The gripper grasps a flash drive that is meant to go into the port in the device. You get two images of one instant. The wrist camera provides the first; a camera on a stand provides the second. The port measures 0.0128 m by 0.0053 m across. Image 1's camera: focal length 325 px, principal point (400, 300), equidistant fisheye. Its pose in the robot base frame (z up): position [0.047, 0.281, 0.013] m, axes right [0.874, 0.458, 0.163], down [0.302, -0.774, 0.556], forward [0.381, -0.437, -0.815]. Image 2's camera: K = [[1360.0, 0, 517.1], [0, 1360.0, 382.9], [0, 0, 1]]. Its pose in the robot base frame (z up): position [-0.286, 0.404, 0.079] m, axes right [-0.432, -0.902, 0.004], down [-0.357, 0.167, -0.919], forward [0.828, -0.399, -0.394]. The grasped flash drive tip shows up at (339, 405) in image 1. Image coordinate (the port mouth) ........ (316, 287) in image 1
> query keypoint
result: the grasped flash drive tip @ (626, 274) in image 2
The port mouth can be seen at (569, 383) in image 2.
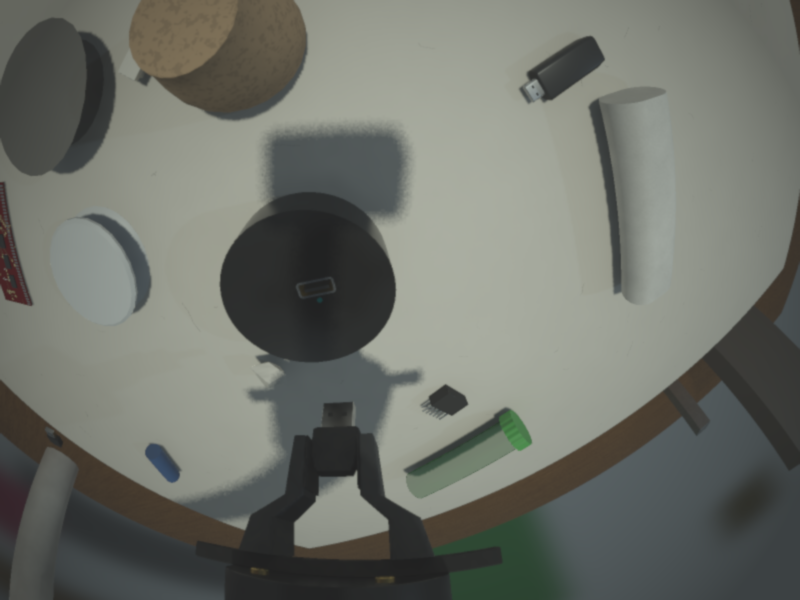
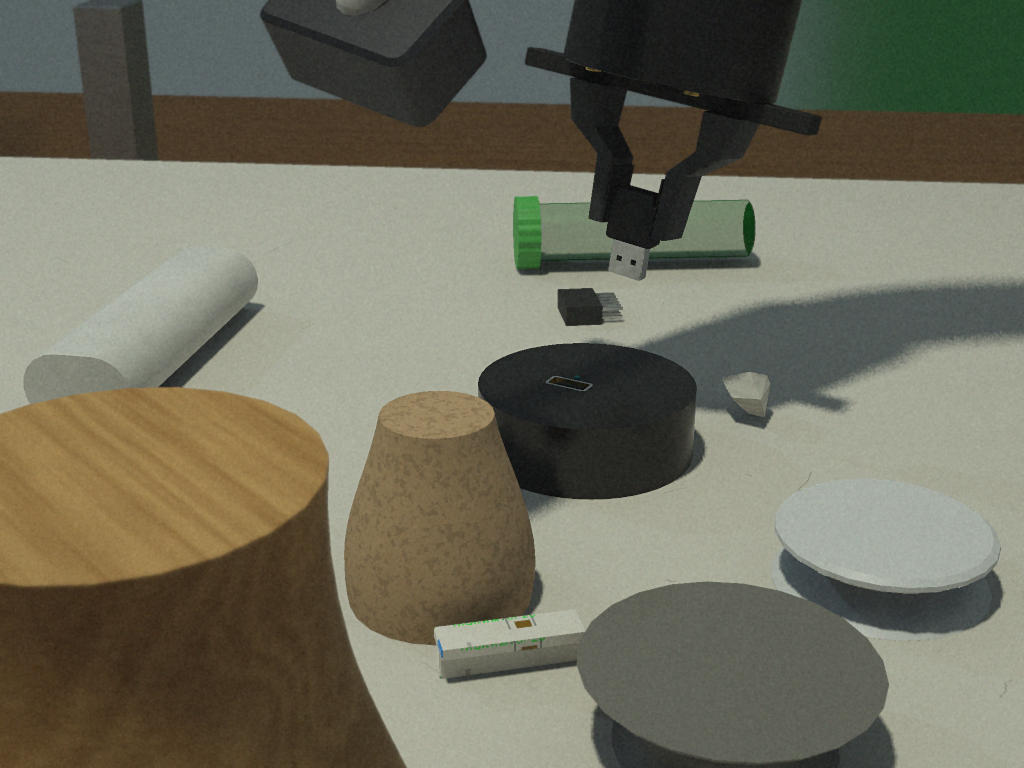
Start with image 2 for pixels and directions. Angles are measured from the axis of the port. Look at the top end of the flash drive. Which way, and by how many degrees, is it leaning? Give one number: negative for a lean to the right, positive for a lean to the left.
-7°
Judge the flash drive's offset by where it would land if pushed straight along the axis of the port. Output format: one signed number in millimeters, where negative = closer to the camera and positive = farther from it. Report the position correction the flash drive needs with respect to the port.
-34.3
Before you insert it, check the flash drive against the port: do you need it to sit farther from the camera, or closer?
Closer
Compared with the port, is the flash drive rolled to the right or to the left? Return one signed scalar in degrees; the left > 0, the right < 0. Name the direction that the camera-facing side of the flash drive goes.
2
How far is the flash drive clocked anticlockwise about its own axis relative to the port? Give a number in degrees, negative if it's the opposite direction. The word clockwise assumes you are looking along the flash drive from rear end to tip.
-2
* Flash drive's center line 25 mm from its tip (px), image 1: (335, 463)
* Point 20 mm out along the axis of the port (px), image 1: (313, 320)
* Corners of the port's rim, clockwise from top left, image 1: (297, 285), (330, 278), (334, 290), (301, 297)
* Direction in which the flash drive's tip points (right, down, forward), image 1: [-0.05, -0.60, 0.80]
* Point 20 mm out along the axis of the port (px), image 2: (570, 324)
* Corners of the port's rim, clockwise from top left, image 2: (547, 382), (555, 376), (590, 384), (583, 390)
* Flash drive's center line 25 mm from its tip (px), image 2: (638, 202)
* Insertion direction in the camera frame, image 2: [0.00, 0.92, 0.39]
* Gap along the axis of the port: 0.0251 m
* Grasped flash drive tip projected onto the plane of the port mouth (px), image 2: (624, 345)
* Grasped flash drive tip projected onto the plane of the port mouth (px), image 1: (337, 360)
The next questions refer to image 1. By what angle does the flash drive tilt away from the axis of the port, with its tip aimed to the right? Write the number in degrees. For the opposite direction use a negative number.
6
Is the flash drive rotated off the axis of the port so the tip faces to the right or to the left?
Right
